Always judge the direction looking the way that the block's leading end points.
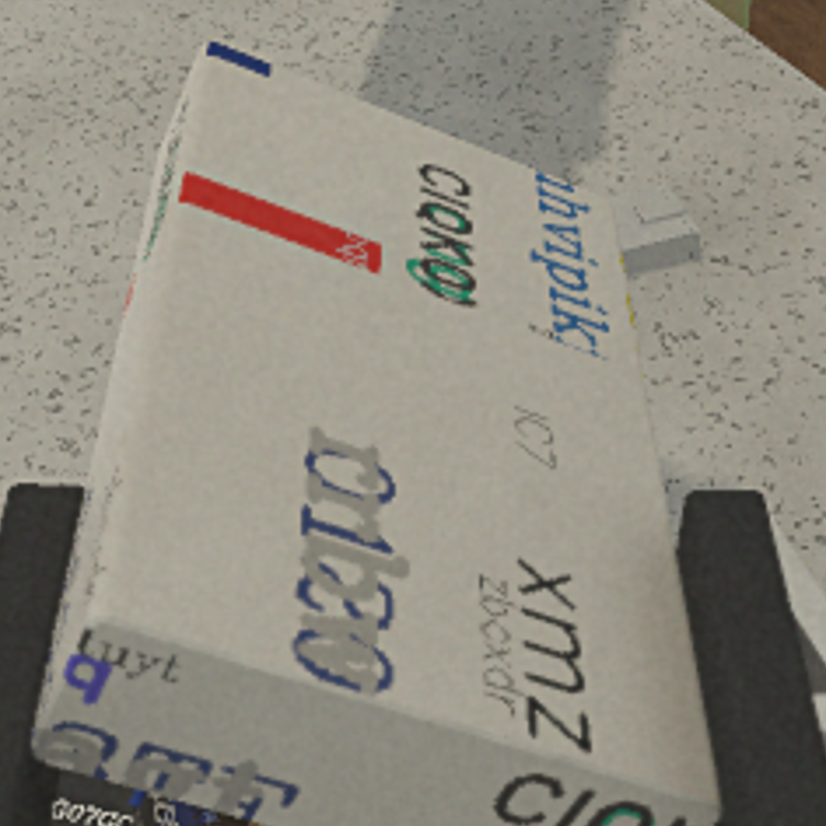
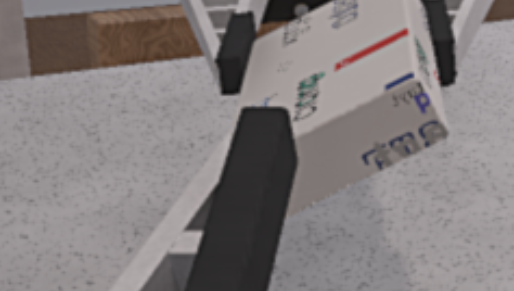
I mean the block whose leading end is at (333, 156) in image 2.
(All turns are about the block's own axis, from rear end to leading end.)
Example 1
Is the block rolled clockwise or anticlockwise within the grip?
clockwise
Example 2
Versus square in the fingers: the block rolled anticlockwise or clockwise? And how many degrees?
23 degrees clockwise
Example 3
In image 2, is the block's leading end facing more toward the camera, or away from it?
toward
